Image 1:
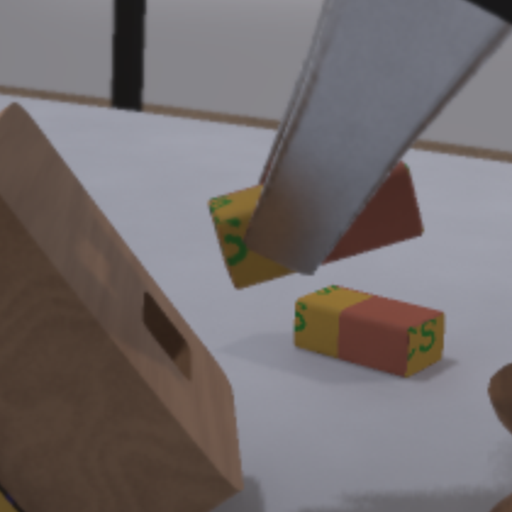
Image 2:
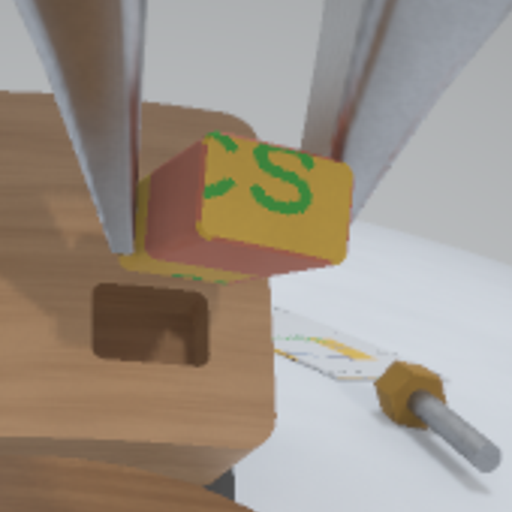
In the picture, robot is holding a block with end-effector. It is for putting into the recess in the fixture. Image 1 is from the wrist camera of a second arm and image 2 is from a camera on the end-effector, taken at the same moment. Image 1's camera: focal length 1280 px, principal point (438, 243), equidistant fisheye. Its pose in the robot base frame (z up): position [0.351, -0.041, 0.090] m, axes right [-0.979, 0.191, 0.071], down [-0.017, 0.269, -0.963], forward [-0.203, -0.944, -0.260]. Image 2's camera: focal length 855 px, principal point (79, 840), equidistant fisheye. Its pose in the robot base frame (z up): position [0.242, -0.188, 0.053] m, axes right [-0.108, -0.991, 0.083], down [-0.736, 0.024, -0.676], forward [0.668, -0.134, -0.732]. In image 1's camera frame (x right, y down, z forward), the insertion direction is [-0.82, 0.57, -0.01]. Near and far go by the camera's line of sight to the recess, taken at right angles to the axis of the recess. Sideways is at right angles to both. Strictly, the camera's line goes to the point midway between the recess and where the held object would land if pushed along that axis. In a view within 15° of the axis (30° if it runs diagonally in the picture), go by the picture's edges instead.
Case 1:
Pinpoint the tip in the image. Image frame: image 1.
(220, 244)
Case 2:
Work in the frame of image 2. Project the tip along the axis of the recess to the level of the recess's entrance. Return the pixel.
(155, 283)
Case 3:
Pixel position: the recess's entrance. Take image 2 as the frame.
(151, 323)
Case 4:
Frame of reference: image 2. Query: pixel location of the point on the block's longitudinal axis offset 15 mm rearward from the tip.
(229, 216)
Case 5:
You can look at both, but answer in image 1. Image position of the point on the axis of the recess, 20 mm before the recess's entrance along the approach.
(283, 254)
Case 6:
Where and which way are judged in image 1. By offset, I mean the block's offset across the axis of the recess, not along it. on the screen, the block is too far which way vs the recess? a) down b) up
b
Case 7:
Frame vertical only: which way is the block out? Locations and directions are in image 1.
Toward the top
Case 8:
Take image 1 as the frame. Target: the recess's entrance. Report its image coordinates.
(167, 335)
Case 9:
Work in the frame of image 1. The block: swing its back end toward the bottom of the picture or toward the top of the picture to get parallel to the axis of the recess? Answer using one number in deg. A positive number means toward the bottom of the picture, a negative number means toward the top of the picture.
-18
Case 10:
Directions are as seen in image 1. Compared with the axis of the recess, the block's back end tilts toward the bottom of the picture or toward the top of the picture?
Down
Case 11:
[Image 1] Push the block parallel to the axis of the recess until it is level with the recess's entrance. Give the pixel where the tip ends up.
(141, 299)
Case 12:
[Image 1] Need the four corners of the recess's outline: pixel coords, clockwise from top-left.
(144, 287), (190, 346), (191, 385), (141, 322)
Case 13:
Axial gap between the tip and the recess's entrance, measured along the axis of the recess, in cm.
1.37 cm
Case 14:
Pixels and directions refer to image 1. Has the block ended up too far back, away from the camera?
No
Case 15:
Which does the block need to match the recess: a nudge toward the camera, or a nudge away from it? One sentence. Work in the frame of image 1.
It needs a nudge away from the camera.
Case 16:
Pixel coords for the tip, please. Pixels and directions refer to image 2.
(181, 235)
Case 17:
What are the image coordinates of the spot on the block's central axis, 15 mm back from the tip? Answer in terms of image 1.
(323, 214)
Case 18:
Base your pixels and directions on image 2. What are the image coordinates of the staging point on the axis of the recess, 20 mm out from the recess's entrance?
(191, 254)
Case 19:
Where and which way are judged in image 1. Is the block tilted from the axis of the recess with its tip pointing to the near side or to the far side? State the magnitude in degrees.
10° to the near side
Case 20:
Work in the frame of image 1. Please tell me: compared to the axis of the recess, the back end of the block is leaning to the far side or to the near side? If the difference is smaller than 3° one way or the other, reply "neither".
Far side
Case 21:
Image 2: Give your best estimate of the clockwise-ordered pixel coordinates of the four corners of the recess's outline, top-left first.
(91, 281), (207, 292), (210, 368), (91, 358)
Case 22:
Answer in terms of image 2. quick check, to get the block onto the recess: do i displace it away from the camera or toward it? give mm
toward the camera, 5.9 mm
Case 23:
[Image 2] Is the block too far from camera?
Yes
